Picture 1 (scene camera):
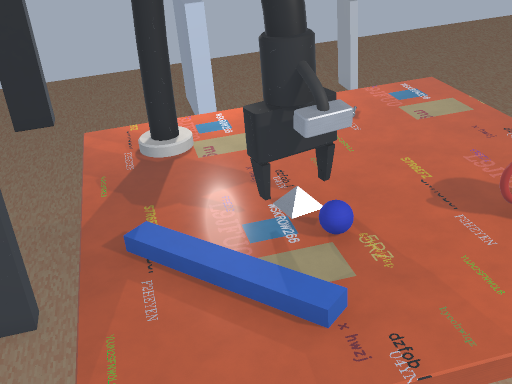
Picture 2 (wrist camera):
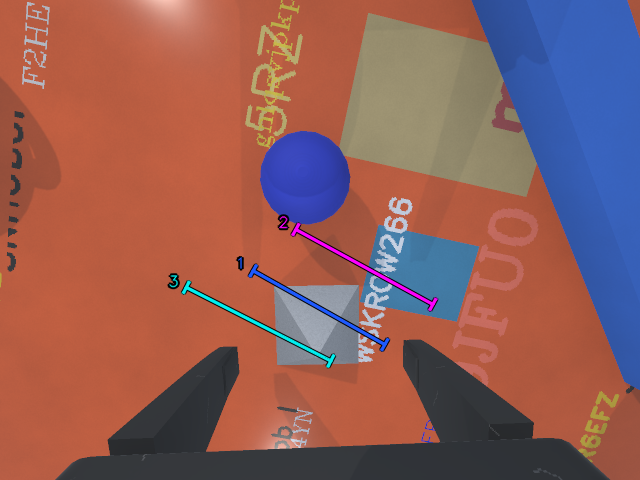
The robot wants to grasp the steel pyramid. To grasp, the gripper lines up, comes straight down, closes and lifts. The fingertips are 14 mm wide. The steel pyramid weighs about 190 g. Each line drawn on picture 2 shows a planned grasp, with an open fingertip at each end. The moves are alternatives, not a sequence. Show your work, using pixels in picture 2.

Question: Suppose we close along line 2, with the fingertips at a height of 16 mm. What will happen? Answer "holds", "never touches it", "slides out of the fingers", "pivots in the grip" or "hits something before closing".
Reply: Open fingertips: [295, 229] and [432, 304]
Way in: a finger hits the ball at [284, 207].
Answer: hits something before closing

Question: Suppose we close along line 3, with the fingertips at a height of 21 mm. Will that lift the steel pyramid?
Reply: Open fingertips: [186, 287] and [330, 360]
Way in: clear.
The fingers overlap it by 7 mm from their tips.
They meet a corner or a slope.
That's too steep for friction to hold.
Answer: No
